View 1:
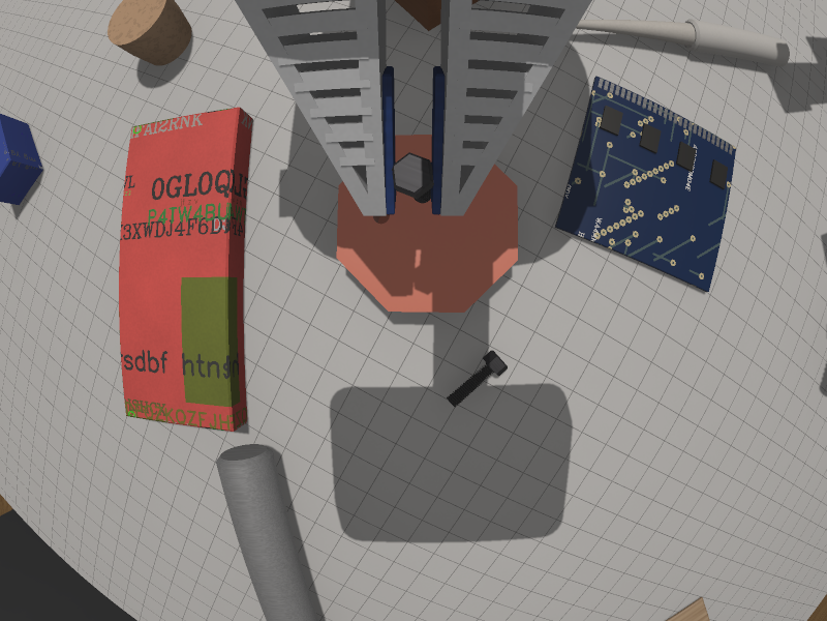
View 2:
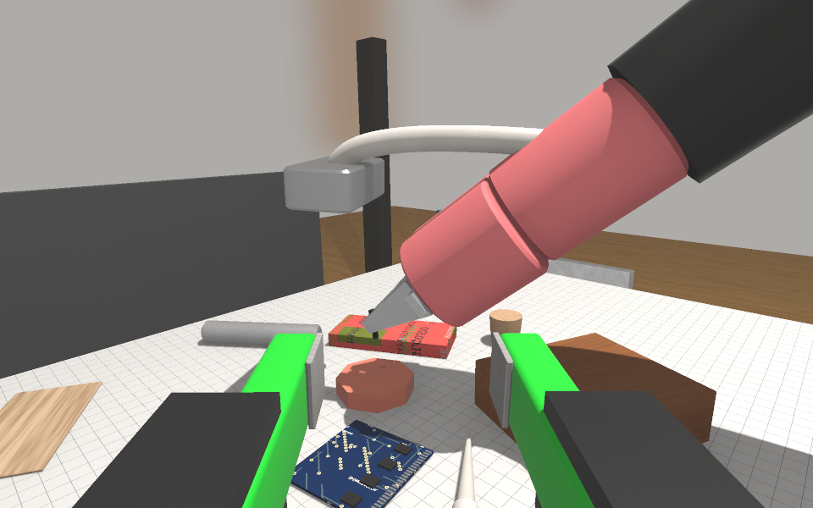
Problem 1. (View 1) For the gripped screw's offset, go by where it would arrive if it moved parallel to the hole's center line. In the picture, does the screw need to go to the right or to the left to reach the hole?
It needs to go to the left.

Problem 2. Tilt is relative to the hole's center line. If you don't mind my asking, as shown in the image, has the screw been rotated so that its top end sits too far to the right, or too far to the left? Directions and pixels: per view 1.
Its top end sits 3° too far to the left.

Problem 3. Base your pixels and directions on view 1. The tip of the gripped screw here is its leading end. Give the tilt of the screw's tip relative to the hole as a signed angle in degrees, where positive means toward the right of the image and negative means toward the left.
+3°

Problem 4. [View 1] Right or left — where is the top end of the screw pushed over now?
It is pushed over to the left.

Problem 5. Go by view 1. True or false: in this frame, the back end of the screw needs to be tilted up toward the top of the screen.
True
